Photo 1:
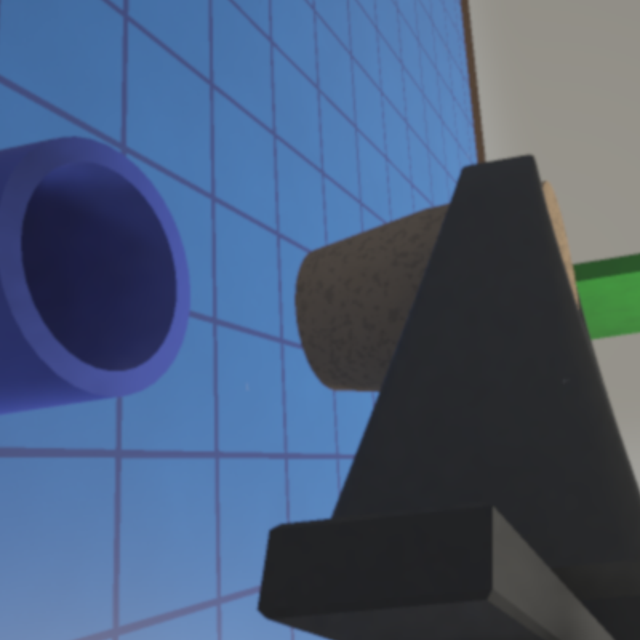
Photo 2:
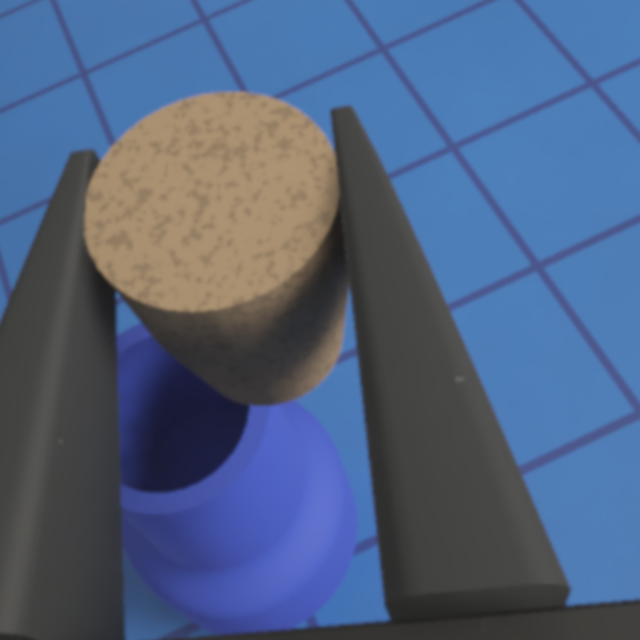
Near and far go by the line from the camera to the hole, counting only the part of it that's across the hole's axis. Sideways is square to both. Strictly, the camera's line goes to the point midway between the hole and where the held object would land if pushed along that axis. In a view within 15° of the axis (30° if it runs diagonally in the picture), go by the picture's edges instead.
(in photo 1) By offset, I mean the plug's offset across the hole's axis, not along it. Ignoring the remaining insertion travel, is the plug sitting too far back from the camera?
Yes.
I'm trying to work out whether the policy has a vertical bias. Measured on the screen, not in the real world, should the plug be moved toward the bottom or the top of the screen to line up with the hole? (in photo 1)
Top
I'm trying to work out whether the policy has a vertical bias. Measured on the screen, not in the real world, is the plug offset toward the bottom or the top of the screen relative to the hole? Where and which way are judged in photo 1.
Bottom
